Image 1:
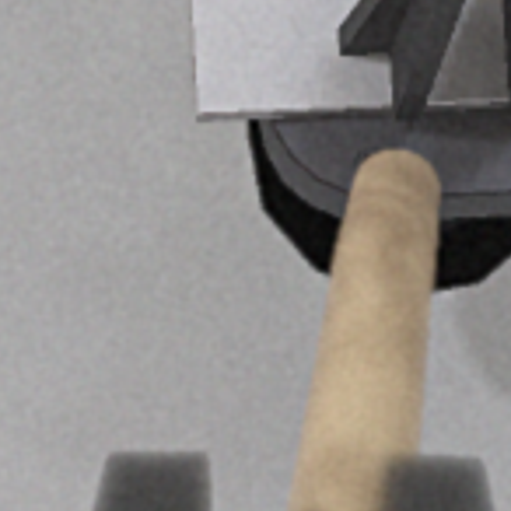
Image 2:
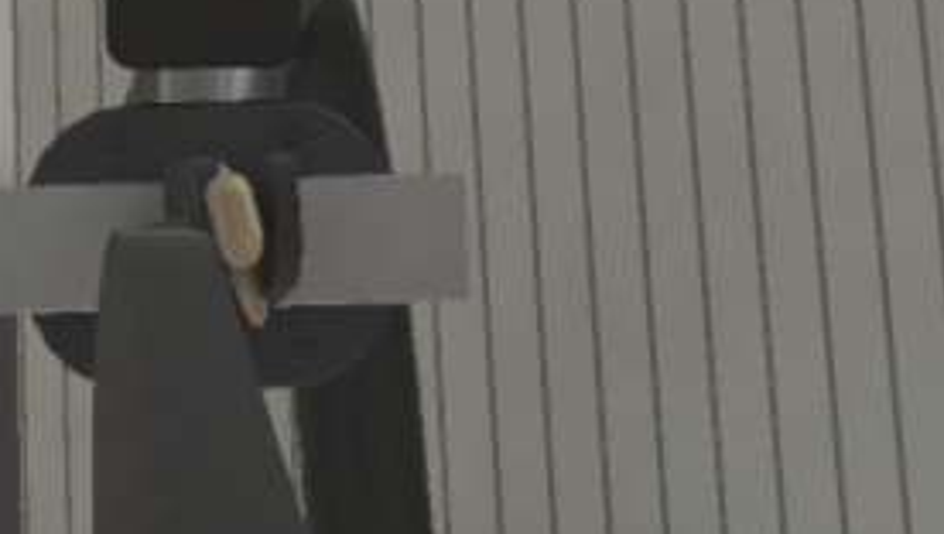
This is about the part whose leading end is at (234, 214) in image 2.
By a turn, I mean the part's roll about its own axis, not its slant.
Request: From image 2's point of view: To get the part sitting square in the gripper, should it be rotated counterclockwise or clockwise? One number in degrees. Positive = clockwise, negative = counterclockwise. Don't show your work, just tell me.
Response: 12.0
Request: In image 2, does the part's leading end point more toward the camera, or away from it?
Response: Toward
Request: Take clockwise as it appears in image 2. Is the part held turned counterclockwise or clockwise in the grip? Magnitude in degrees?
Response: 12.0° counterclockwise
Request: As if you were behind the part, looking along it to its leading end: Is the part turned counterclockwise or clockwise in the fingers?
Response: Clockwise
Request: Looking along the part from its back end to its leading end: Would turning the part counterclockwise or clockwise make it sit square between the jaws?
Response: Counterclockwise
